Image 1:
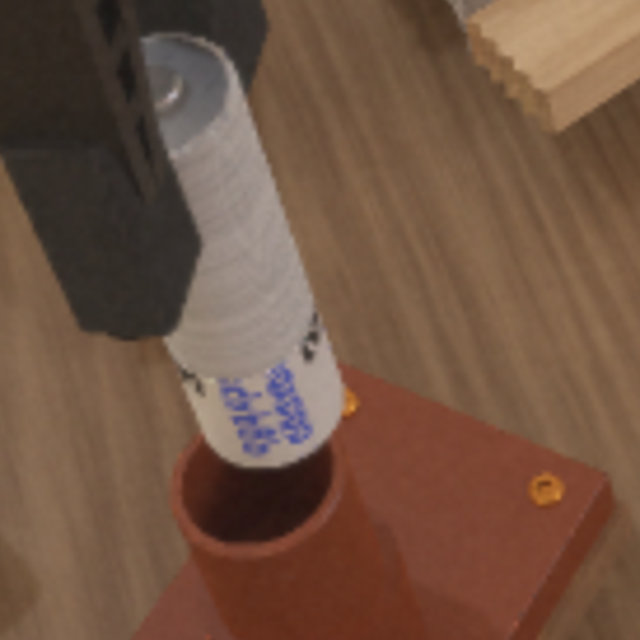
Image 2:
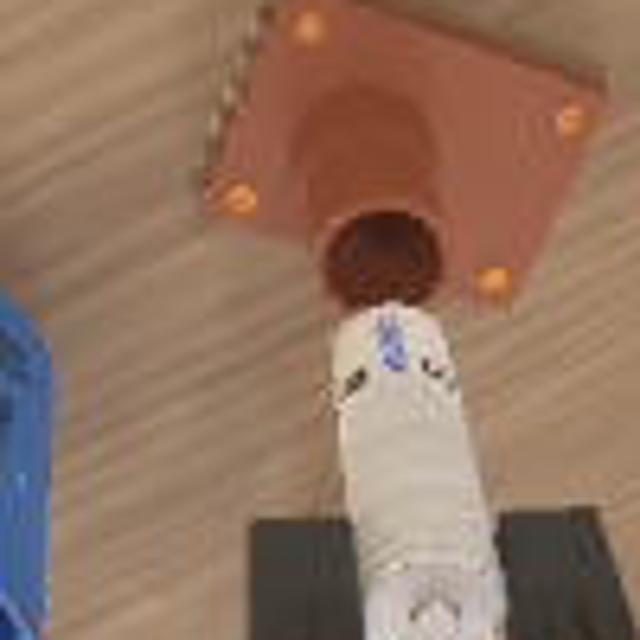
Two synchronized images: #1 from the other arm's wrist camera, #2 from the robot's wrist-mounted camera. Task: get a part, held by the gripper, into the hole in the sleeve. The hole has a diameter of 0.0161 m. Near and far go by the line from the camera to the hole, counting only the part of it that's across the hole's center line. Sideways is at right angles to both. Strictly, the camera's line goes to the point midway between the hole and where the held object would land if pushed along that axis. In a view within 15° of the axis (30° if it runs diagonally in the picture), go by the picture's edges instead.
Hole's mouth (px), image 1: (257, 476)
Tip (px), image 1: (273, 407)
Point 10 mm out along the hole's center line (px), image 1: (236, 425)
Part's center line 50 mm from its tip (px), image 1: (153, 94)
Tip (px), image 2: (389, 353)
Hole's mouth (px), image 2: (384, 264)
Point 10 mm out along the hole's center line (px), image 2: (391, 300)
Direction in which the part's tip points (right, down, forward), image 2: [0.01, -0.33, 0.95]
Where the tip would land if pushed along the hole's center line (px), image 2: (379, 297)
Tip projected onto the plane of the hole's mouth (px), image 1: (302, 483)
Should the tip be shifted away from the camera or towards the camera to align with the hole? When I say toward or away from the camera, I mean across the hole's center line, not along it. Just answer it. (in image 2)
Towards
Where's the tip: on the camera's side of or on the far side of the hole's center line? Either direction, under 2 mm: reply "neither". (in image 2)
Far side
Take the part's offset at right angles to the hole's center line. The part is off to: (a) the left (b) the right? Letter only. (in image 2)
a
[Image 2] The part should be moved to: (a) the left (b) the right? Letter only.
b
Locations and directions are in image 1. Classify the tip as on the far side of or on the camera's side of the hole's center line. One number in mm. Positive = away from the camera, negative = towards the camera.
-3.0
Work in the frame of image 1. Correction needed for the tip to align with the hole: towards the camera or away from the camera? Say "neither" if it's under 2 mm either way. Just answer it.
Away
